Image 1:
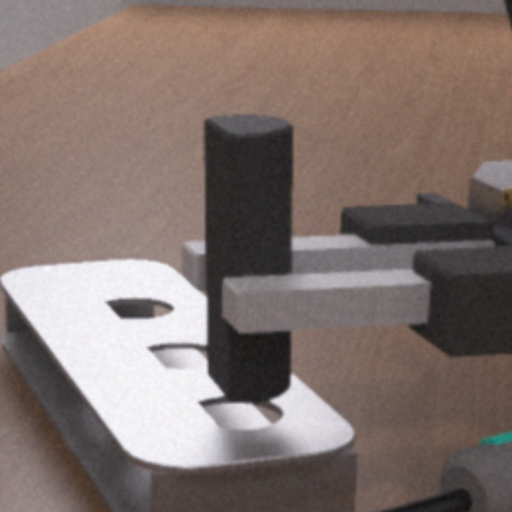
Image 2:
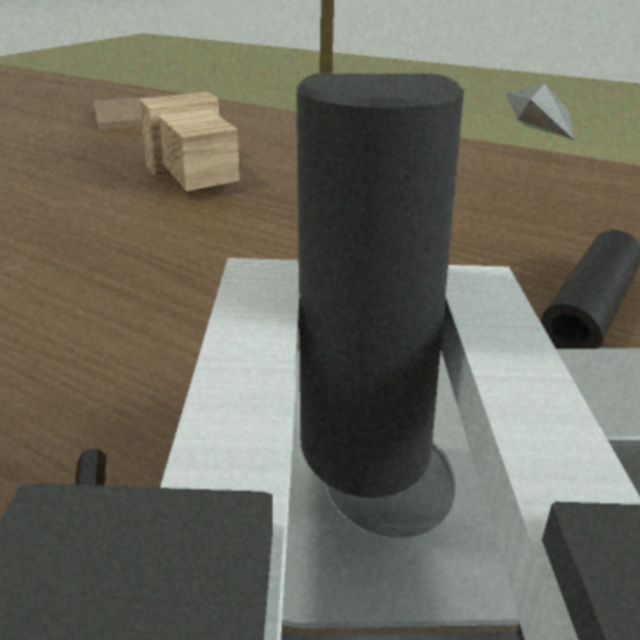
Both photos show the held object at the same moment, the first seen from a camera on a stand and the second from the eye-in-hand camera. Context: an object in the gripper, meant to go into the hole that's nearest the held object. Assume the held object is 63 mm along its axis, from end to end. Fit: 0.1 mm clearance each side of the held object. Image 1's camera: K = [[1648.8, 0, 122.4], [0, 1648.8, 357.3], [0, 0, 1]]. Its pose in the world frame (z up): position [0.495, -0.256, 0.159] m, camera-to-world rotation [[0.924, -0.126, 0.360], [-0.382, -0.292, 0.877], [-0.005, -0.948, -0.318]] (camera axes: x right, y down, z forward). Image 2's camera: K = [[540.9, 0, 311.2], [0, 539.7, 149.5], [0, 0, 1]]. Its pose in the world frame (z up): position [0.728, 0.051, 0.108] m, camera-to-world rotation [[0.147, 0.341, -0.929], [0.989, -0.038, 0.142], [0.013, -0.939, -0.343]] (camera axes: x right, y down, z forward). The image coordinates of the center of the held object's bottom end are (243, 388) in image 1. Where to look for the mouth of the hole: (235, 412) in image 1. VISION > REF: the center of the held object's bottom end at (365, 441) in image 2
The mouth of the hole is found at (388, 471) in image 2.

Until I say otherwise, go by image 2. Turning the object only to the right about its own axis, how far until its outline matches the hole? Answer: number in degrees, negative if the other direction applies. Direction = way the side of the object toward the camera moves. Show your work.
Across its bottom, its midline runs from (305, 440) to (425, 442)
Matched to the hole, that would run from (305, 442) to (424, 440)
So it's rolled about 2° to the left
=> 2
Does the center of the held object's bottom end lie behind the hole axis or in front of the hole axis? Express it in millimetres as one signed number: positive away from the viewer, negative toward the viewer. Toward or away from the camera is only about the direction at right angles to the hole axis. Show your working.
Image 2: bottom at (365, 441), hole at (388, 471)
Image 1: bottom at (243, 388), hole at (235, 412)
Let g be the gap along the axis, d the offset away from image 2's camera, and s the offset to the right in image 2
s ≈ -4.3 mm
In image 2 it looks 3.8 mm out along the axis: 0.64 g + 0.77 d + 0.02 s = 3.8
In image 1 it looks 5.7 mm out along the axis: 0.94 g - 0.05 d + 0.35 s = 5.7
Solving: g = 7.6 mm, d = -1.3 mm
=> -1.3
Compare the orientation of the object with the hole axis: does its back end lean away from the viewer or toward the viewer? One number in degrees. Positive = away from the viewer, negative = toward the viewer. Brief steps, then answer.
Bottom at (365, 441)
50 mm back along its center line: (375, 169)
If it were straight, that would be at (381, 173)
The difference has a component of 3.0 px away from the viewer
At about 2.66 px/mm, that's 3.0 / 2.66 = 1.1 mm
Its back end leans asin(1.1 / 50) = 1° that way, so its bottom points toward the viewer
=> 1
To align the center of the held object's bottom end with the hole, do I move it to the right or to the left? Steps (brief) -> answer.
Bottom at (365, 441), hole at (388, 471)
Gap along the axis ≈ 7.6 mm
Pushed straight in, it lands at (363, 473)
Its miss has a component of 24.6 px to the left
Scale that way ≈ 5.74 px/mm
Offset = 24.6 / 5.74 = 4.3 mm
=> Right
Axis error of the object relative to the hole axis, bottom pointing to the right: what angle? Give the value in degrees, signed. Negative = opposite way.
1
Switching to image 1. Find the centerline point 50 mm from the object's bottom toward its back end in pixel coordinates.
(242, 179)
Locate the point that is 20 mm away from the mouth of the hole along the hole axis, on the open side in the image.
(236, 332)
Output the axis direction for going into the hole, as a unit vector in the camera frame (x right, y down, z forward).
[0.01, 0.95, 0.32]
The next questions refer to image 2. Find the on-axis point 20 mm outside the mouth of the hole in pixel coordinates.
(395, 382)
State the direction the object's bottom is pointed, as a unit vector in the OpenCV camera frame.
[0.00, 0.95, 0.32]
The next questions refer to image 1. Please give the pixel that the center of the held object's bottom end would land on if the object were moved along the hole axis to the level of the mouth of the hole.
(242, 418)
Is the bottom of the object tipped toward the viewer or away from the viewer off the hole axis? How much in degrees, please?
Away, 1°
